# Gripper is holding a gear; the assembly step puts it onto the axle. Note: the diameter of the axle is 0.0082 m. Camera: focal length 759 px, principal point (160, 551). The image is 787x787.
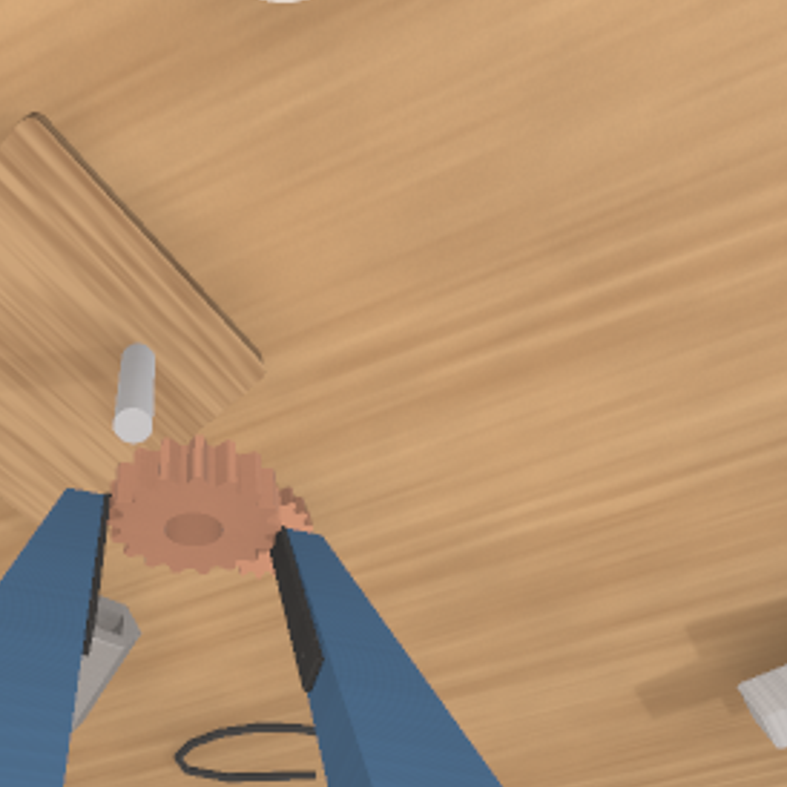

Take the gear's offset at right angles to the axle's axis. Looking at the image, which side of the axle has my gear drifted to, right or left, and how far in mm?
Right, 11.8 mm
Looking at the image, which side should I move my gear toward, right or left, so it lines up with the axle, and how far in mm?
Left, 11.8 mm
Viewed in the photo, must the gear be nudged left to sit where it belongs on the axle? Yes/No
Yes
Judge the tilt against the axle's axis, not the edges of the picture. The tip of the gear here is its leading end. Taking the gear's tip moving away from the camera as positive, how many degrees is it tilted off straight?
-20°
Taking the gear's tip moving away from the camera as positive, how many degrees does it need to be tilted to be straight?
20°
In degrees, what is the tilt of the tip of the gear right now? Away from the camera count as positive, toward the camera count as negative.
-20°
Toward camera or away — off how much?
3.5 mm toward the camera.
